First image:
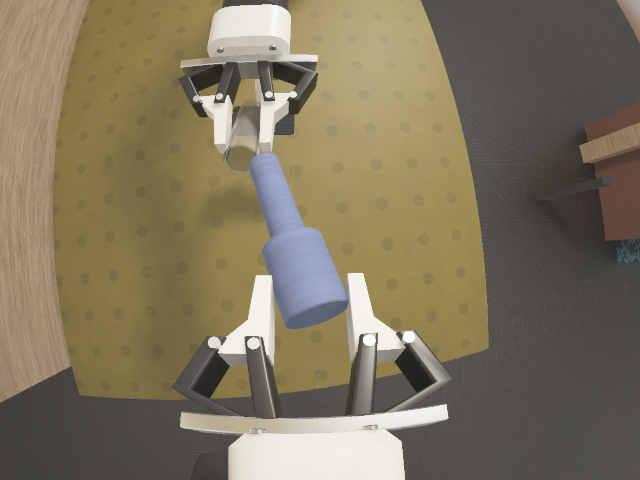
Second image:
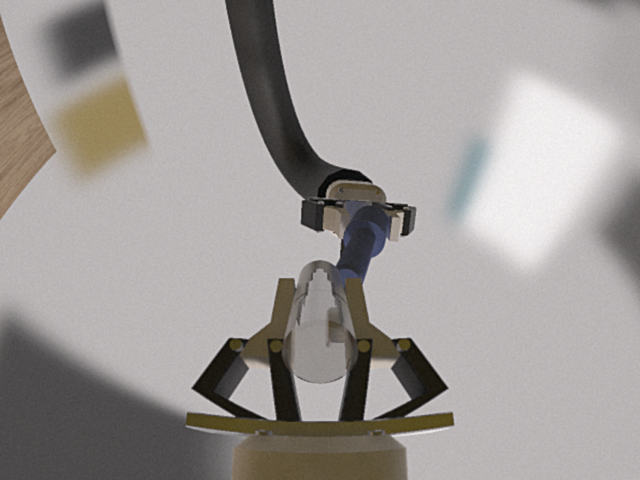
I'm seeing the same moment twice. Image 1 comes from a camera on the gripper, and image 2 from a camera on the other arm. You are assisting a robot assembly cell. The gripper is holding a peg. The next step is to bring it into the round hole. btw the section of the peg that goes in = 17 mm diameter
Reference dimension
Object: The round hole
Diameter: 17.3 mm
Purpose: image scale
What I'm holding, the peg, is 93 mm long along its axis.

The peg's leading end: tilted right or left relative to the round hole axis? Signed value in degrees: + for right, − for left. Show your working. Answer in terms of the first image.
Leading end at [262, 161]
50 mm back along its center line: [287, 232]
If it were straight, that would be at [256, 220]
The difference has a component of 34.3 px right
At about 2.16 px/mm, that's 34.3 / 2.16 = 15.9 mm
Its tail end leans asin(15.9 / 50) = 19° that way, so its leading end points left
Answer: -19
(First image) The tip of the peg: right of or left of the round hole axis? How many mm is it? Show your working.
Leading end at [262, 161], round hole at [240, 160]
Gap along the axis ≈ 3.9 mm
Pushed straight in, it lands at [263, 157]
Its miss has a component of 22.1 px right
Scale that way ≈ 1.71 px/mm
Offset = 22.1 / 1.71 = 12.9 mm
Answer: Right, 12.9 mm
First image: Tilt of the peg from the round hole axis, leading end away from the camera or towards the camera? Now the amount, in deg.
Towards, 9°
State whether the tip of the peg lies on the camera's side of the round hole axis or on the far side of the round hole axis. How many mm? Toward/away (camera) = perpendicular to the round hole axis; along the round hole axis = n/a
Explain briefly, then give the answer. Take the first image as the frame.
Leading end at [262, 161], round hole at [240, 160]
Gap along the axis ≈ 3.9 mm
Pushed straight in, it lands at [263, 157]
Its miss has a component of 5.8 px towards the camera
Scale that way ≈ 1.46 px/mm
Offset = 5.8 / 1.46 = 4.0 mm
Answer: Camera's side, 4.0 mm
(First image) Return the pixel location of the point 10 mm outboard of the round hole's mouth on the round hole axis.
[238, 169]
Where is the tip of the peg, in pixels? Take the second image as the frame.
[346, 280]
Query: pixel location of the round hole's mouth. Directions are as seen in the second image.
[319, 280]
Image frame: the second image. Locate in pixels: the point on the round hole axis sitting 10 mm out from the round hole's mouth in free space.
[319, 275]
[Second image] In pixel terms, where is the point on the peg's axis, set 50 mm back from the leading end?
[362, 243]
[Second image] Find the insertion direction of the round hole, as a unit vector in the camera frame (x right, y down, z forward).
[0.00, 0.16, -0.99]
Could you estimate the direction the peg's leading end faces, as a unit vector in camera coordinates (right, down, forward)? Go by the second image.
[-0.28, 0.36, -0.89]
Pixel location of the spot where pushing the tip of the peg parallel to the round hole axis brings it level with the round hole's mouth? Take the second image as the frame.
[347, 282]
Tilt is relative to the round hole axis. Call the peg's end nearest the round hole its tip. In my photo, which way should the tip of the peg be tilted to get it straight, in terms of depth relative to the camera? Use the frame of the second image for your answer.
Toward the camera
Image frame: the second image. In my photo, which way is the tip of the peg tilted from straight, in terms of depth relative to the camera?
Away from the camera
